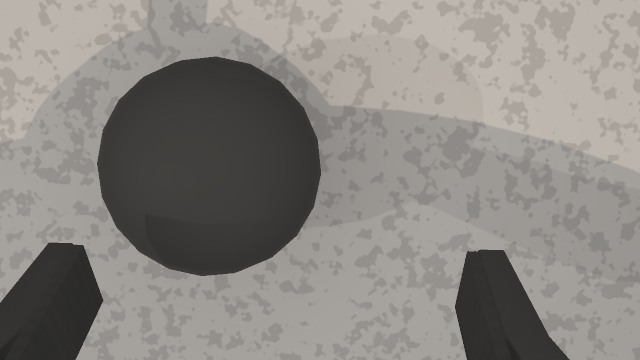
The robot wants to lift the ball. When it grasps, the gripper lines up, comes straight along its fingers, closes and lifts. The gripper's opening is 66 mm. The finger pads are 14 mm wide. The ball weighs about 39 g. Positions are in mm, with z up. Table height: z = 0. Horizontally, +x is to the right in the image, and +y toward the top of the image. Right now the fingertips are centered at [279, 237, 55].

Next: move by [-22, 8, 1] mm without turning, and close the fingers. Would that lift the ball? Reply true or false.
false

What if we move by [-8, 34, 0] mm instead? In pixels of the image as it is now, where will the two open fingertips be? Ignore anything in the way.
[39, 85] and [416, 88]
